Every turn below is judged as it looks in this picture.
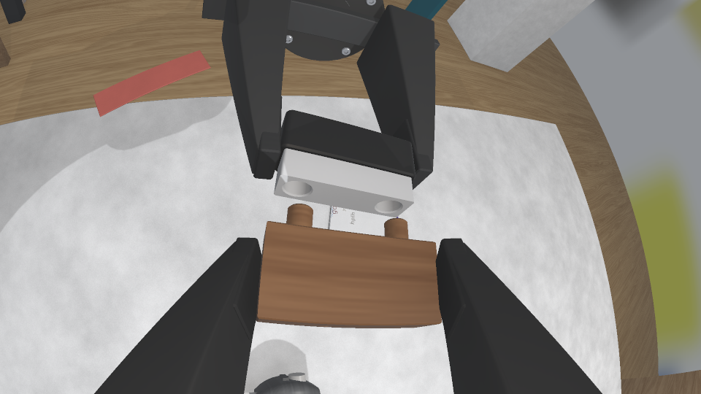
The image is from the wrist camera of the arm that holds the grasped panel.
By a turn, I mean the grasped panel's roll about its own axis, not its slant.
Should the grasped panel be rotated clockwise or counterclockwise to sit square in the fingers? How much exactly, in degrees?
counterclockwise, 18°
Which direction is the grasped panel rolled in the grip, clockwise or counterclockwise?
clockwise
